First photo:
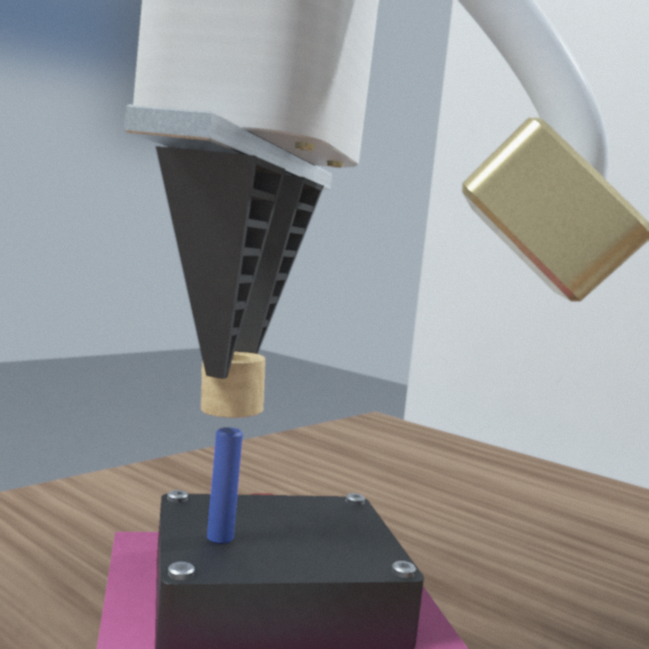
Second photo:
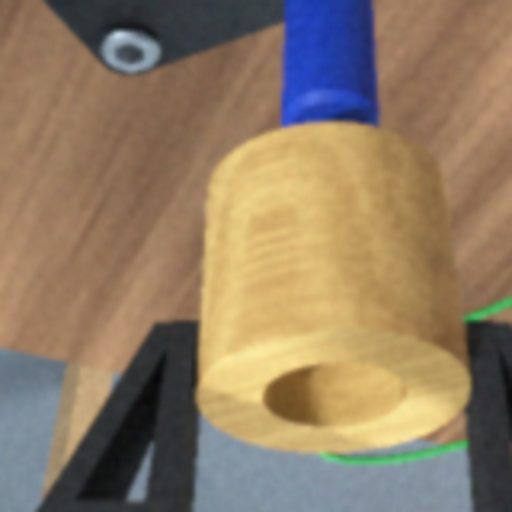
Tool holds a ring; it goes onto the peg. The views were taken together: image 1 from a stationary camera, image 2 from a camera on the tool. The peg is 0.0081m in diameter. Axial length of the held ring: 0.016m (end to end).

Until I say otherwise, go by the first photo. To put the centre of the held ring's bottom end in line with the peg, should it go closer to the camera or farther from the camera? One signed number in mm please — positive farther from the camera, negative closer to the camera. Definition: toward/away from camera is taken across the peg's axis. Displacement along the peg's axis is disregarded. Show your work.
The first photo: leading end at (232, 409), peg at (229, 430)
The second photo: leading end at (327, 191), peg at (330, 128)
Let g be the gap along the axis, d the offset away from the first photo's camera, and s the offset to the right in the first photo
s ≈ 0.2 mm
In the first photo it looks 6.1 mm out along the axis: 0.96 g + 0.27 d = 6.1
In the second photo it looks -0.3 mm across the axis (right is positive): -0.94 d - 0.34 s = -0.3
Solving: g = 6.3 mm, d = 0.2 mm
Final answer: -0.2
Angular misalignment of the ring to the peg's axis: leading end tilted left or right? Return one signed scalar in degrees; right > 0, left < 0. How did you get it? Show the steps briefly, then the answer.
Leading end at (232, 409)
10 mm back along its center line: (233, 376)
If it were straight, that would be at (235, 377)
The difference has a component of 1.8 px left
At about 3.4 px/mm, that's 1.8 / 3.4 = 0.5 mm
Its tail end leans asin(0.5 / 10) = 3° that way, so its leading end points right
Final answer: +3
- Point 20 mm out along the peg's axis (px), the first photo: (235, 364)
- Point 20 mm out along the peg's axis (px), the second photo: (332, 361)
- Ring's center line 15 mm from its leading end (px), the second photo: (333, 383)
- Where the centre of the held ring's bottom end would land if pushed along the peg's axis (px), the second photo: (326, 128)
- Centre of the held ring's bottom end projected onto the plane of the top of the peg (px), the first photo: (230, 430)
